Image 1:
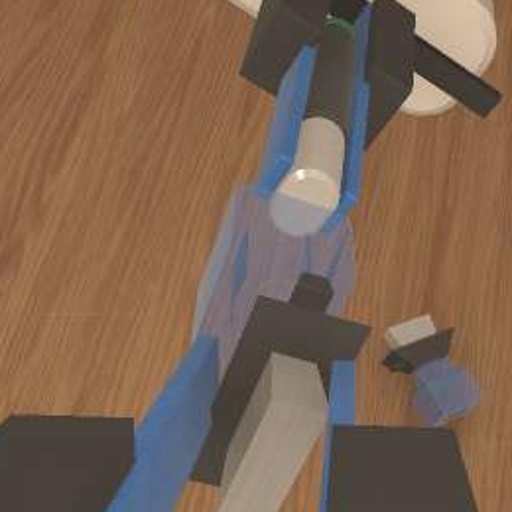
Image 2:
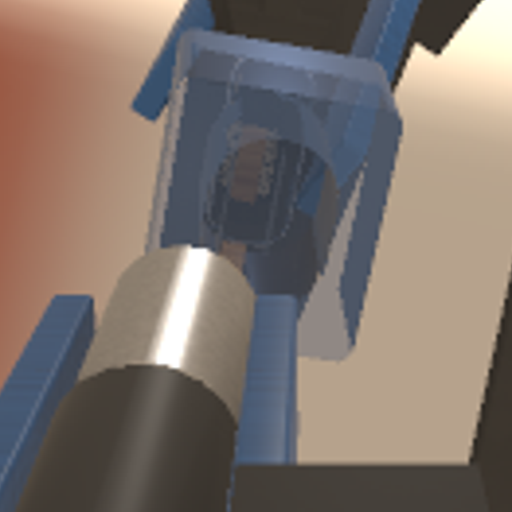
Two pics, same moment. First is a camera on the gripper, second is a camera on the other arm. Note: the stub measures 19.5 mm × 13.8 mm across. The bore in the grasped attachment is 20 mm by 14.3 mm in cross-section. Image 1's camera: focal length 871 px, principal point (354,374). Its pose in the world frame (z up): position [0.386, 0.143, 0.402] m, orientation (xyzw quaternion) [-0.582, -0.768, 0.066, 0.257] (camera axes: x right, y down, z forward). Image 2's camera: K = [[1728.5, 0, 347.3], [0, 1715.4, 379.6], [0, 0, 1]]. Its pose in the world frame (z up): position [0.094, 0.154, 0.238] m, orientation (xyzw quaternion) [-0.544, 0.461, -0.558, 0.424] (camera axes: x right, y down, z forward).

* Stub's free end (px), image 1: (303,206)
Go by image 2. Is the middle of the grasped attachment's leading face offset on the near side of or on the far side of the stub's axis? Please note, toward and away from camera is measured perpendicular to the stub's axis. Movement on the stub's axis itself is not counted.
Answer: Near side
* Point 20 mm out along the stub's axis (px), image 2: (205,268)
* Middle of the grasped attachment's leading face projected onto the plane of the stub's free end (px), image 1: (285,188)
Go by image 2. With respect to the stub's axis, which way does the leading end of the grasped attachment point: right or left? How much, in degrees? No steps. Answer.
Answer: 6° right
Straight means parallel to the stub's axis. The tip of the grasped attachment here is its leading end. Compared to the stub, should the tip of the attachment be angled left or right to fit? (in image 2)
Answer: Left.
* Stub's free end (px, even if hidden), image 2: (186,339)
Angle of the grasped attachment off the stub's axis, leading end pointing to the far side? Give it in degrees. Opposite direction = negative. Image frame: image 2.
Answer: 1
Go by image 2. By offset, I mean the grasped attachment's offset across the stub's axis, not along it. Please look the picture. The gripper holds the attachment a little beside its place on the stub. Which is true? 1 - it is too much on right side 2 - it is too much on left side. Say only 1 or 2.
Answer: 1
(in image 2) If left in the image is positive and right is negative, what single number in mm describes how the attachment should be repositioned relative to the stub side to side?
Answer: +5.5 mm
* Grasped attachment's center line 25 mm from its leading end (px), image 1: (271,332)
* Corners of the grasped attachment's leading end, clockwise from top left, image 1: (238,178), (353,216), (301,325), (195,295)
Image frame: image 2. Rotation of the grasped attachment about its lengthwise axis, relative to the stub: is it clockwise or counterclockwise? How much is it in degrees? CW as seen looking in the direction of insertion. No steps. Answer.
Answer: 11° counterclockwise
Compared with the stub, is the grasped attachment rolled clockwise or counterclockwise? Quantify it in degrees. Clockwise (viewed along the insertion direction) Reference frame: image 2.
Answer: 11° counterclockwise
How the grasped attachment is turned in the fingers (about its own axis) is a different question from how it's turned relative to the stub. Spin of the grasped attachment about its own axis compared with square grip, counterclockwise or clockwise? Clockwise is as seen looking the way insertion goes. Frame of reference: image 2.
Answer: Clockwise
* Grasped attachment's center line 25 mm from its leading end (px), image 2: (261,154)
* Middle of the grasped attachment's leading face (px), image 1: (272,257)
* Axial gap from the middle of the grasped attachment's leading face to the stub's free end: 29.0 mm
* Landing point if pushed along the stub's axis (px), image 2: (251,322)
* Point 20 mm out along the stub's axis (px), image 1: (296,253)
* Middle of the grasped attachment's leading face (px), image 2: (268,226)
